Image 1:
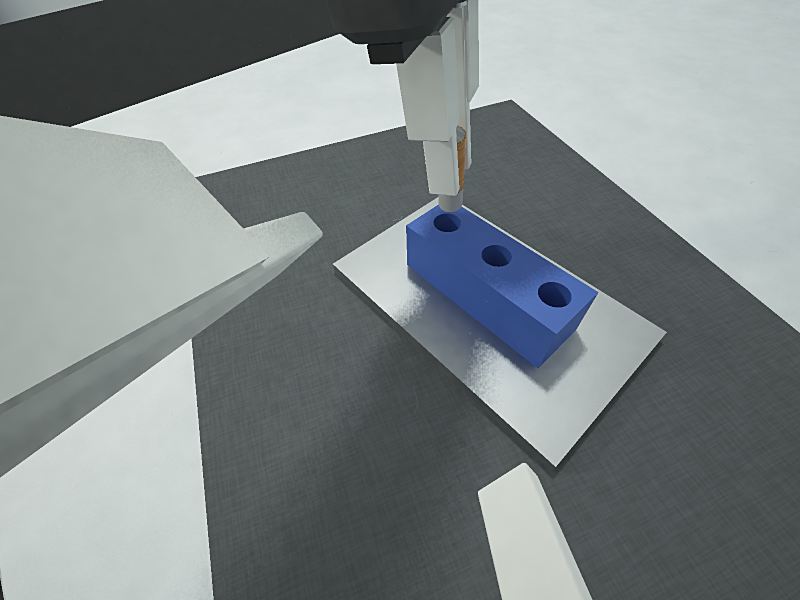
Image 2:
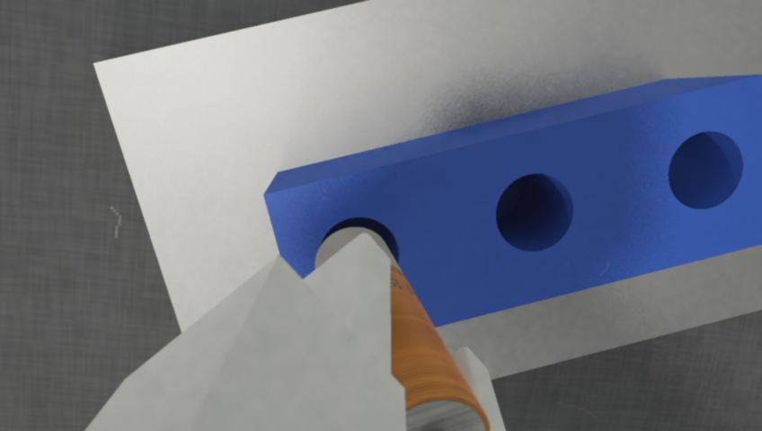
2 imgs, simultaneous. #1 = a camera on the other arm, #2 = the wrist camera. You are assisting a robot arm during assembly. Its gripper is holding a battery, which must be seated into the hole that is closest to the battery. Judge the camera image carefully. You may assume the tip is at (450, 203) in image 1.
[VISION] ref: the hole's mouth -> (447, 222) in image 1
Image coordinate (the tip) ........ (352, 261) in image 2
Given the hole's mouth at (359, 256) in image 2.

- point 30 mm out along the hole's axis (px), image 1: (450, 181)
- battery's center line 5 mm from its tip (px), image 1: (450, 197)
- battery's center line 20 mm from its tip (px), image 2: (374, 314)
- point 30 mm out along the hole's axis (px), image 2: (369, 306)
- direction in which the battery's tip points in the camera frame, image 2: [-0.22, -0.35, 0.91]
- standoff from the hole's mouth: 13 mm
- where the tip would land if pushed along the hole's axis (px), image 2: (349, 244)
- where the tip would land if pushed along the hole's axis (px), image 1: (449, 219)

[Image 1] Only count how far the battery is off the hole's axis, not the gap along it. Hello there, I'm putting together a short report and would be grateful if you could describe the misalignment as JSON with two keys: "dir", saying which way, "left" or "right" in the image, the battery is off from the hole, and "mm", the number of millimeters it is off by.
{"dir": "right", "mm": 1}

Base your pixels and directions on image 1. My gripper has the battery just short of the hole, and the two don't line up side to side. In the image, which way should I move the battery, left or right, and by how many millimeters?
Left, 1 mm

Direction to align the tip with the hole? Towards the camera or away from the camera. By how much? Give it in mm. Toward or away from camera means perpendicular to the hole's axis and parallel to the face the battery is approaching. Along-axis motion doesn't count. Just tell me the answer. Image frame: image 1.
3 mm towards

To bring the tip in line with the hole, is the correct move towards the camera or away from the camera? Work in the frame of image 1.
towards

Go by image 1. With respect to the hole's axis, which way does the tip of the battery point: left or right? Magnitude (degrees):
3° right

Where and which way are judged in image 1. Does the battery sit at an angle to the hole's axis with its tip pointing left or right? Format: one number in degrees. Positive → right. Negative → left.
+3

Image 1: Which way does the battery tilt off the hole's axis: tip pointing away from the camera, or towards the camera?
away

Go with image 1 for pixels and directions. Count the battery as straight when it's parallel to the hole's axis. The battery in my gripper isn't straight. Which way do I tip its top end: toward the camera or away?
Away from the camera.

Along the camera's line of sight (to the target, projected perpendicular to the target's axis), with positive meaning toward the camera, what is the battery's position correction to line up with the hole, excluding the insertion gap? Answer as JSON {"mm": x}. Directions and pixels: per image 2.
{"mm": -3}

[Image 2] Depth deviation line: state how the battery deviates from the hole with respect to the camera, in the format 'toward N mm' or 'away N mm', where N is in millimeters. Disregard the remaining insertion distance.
toward 3 mm

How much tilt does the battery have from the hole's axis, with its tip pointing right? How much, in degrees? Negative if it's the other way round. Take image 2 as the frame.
-6
